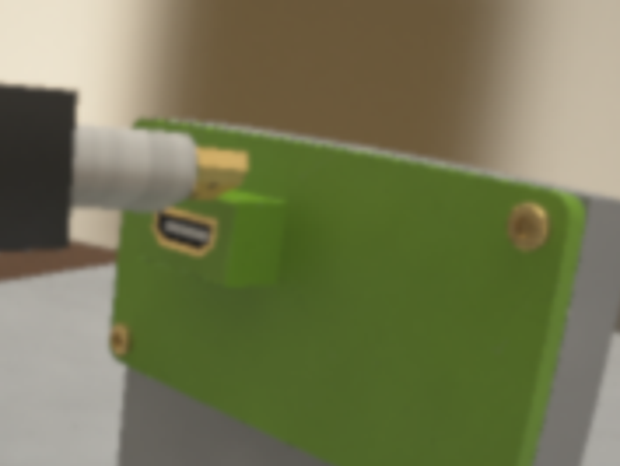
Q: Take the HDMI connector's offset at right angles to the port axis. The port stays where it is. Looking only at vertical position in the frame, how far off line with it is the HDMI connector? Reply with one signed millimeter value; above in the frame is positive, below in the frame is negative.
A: +8.6 mm
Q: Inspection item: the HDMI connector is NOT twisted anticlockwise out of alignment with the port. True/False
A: False
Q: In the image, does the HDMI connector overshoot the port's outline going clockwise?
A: No.
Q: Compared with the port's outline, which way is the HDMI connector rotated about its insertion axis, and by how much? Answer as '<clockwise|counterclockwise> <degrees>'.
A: counterclockwise 22
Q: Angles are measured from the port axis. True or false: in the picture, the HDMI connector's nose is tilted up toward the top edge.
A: False
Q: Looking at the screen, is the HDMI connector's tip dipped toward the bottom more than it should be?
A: Yes
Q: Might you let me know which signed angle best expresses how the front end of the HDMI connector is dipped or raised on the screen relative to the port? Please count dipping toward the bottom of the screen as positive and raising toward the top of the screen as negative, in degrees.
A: +3°
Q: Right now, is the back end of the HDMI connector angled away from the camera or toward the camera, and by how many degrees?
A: Away from the camera, 14 degrees
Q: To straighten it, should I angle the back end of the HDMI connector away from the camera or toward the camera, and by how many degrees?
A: Toward the camera, 14 degrees
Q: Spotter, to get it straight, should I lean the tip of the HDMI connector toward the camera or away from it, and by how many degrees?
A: Away from the camera, 14°
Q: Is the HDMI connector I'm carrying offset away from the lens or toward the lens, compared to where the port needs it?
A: It's offset toward the lens.
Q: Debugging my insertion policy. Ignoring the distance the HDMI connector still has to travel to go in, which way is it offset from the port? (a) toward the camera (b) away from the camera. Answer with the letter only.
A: a
